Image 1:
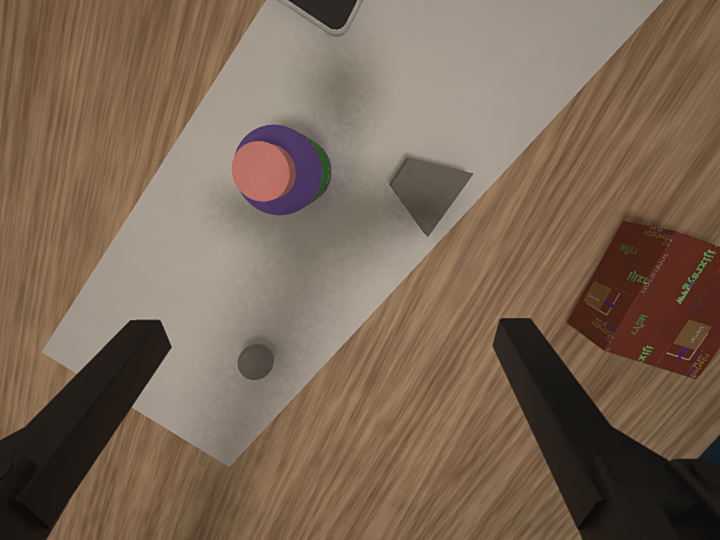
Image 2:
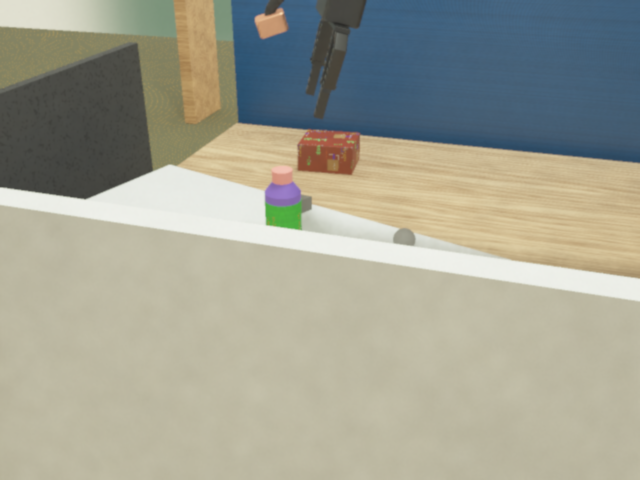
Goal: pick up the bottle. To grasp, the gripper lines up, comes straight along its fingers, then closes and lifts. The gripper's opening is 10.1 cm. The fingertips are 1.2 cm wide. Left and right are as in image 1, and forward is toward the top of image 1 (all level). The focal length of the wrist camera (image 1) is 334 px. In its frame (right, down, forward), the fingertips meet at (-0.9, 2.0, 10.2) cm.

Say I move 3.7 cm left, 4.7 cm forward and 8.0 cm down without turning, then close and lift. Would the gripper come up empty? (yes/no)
no

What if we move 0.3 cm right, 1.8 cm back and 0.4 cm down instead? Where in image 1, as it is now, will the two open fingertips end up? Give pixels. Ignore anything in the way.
(192, 376) and (493, 375)

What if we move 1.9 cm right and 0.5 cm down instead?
(234, 327) and (549, 326)
